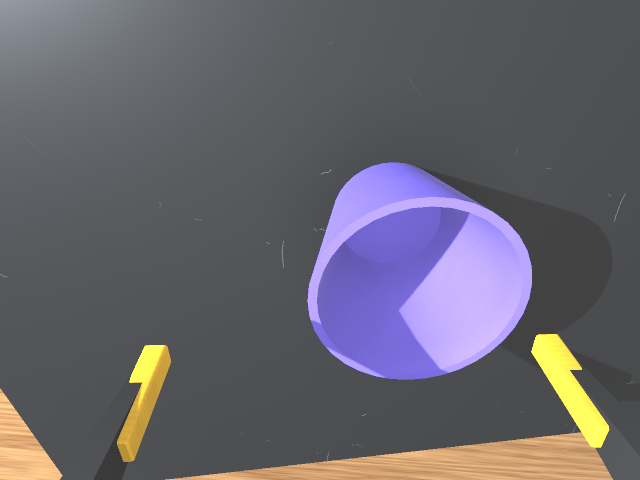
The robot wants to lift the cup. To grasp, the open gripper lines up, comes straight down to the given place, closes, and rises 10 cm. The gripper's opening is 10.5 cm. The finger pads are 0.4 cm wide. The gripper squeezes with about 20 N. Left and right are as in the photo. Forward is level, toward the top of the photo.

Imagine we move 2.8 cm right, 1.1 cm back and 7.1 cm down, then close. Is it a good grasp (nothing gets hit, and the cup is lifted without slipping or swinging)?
Yes
